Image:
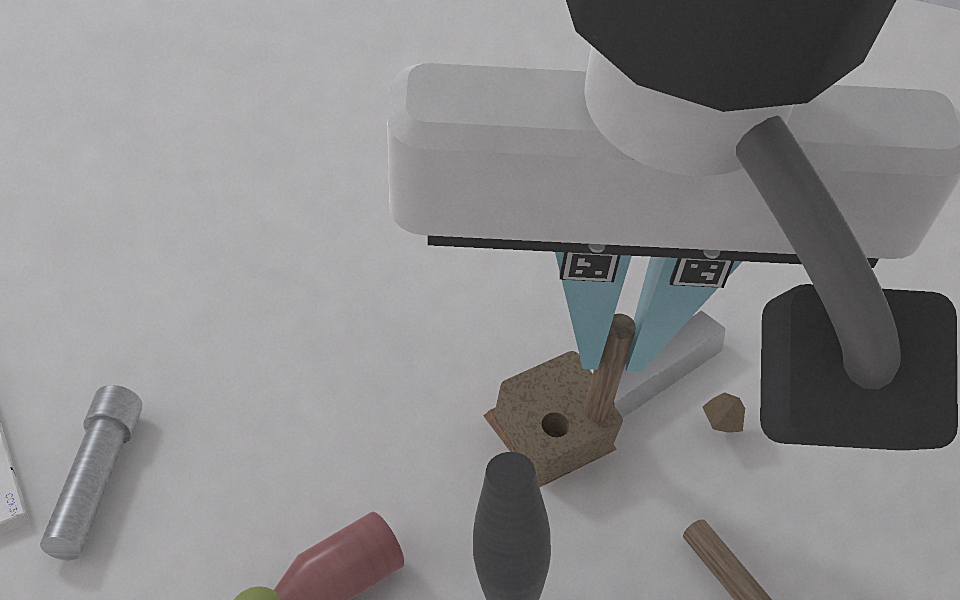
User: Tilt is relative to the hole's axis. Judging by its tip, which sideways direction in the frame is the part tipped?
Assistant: Right
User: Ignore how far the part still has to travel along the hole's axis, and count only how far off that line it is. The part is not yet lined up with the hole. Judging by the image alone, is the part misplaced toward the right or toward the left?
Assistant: Toward the right
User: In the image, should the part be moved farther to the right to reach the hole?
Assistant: No
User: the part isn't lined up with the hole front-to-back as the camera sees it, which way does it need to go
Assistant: forward, toward the camera
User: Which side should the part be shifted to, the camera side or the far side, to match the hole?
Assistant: The camera side, 11.9 mm.
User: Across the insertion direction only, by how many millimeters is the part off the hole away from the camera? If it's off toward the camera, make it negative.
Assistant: +11.9 mm
